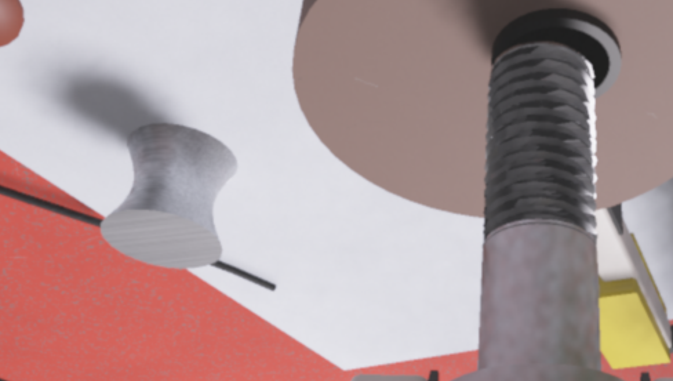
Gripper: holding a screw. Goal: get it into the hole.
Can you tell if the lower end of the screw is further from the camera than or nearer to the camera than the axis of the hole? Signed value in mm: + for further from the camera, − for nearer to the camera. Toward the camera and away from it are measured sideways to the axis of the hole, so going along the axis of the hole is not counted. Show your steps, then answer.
Tip at (540,75), hole at (556,66)
Gap along the axis ≈ 1.9 mm
Pushed straight in, it lands at (540,67)
Its miss has a component of 1.4 px further from the camera
Scale that way ≈ 3.66 px/mm
Offset = 1.4 / 3.66 = 0.4 mm
So: 0.4
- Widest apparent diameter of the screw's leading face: 96 px
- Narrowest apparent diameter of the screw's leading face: 65 px
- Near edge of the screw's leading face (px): (540,41)
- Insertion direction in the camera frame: [0.02, -0.89, 0.46]
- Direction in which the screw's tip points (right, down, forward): [0.01, -0.89, 0.46]
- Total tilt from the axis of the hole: 0 degrees
